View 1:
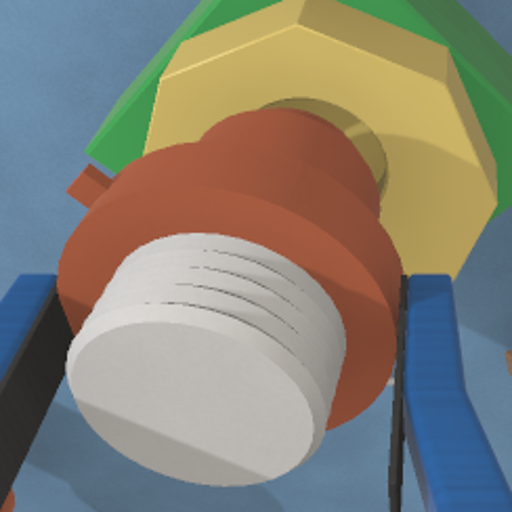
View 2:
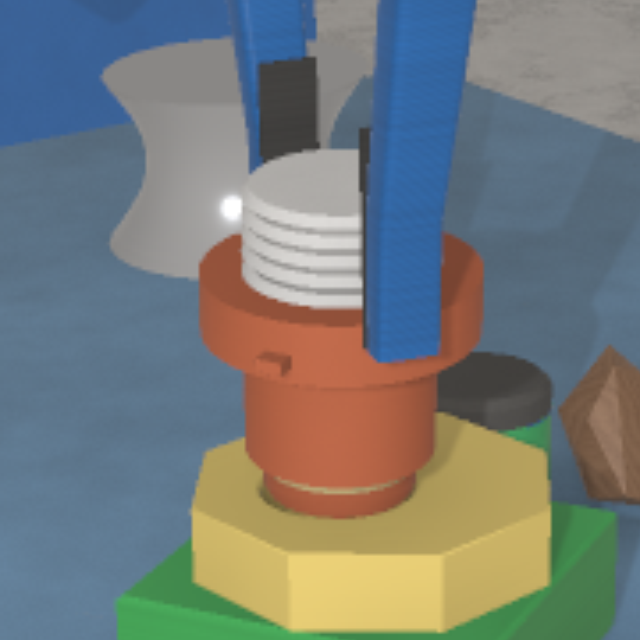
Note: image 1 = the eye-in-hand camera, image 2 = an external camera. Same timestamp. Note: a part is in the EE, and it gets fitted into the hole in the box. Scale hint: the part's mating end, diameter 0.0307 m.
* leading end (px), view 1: (294, 172)
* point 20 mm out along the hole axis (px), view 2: (334, 394)
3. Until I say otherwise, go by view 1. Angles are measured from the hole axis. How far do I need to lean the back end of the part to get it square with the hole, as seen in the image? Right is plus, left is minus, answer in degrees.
4°
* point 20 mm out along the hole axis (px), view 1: (294, 227)
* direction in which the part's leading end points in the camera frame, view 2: [0.03, 0.87, 0.48]
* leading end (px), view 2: (339, 483)
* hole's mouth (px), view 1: (309, 169)
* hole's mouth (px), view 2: (336, 485)
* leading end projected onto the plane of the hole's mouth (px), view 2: (339, 491)
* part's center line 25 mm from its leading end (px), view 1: (263, 247)
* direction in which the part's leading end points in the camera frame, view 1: [0.09, -0.65, 0.75]
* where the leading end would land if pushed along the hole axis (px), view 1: (296, 167)
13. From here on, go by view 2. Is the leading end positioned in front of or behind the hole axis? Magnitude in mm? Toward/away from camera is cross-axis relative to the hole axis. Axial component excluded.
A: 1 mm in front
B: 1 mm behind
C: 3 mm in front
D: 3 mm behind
C
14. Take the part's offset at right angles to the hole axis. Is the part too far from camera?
No
